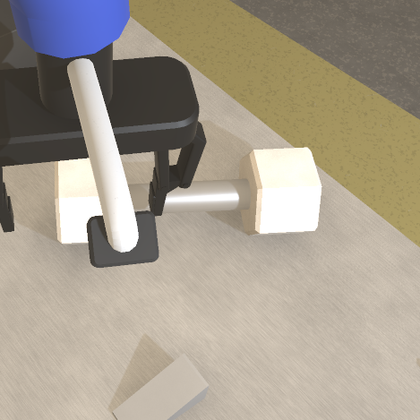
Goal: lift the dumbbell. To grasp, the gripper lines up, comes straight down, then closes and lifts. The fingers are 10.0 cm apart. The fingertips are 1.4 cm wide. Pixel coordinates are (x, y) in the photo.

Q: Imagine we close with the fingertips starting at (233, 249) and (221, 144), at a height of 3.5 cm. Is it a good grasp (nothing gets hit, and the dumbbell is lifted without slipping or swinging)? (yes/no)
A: no
